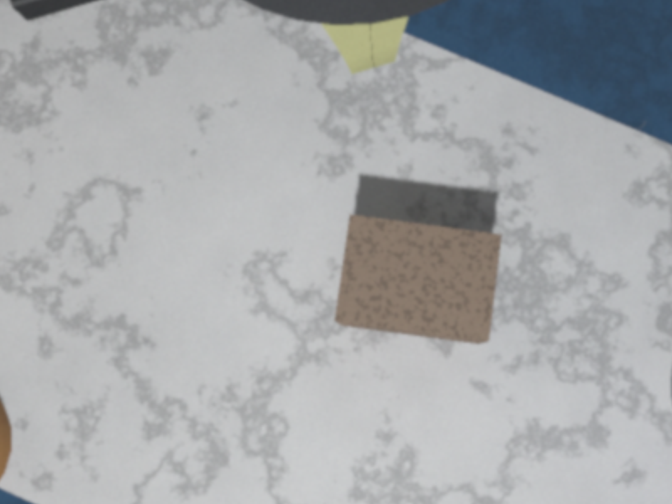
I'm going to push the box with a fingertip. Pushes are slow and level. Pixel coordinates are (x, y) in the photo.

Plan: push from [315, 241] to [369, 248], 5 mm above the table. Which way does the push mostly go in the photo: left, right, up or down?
right

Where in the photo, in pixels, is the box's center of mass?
[417, 282]

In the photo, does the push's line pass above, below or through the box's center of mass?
Above it

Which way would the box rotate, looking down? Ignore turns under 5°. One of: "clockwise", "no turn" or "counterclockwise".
clockwise
